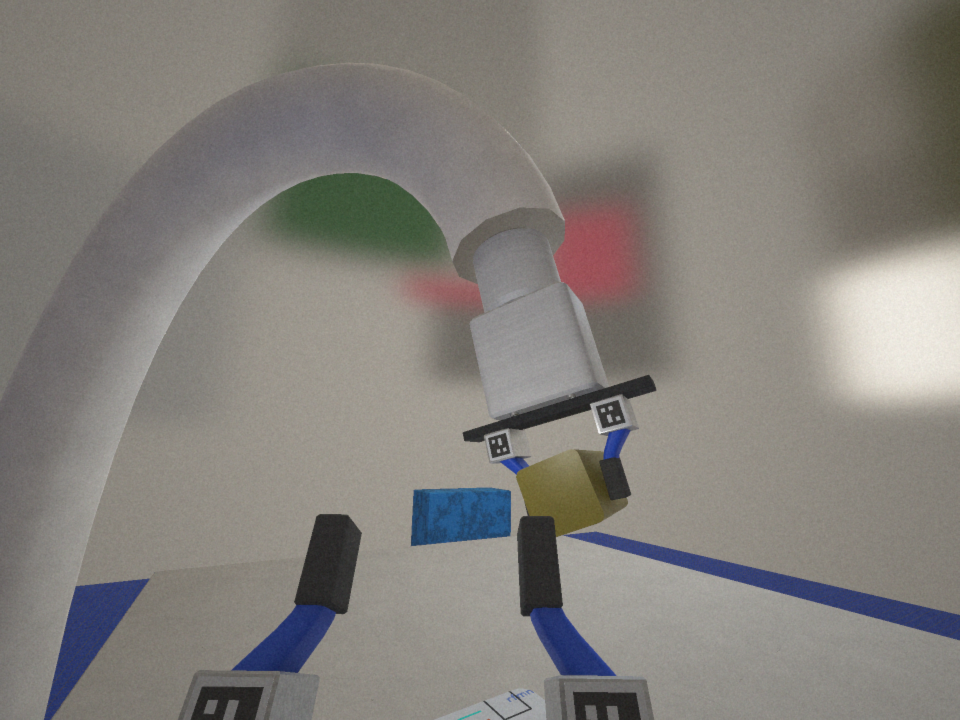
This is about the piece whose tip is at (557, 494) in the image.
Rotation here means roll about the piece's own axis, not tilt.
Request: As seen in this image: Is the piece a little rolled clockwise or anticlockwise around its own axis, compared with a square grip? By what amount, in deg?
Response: 8° anticlockwise
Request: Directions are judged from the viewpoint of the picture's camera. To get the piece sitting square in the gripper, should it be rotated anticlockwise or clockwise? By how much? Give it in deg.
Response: 8° clockwise
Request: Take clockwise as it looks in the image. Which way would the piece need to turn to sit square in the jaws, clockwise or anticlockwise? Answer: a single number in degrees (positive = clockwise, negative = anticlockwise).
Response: 8
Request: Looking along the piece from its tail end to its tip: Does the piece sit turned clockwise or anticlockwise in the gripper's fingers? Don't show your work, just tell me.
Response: Clockwise
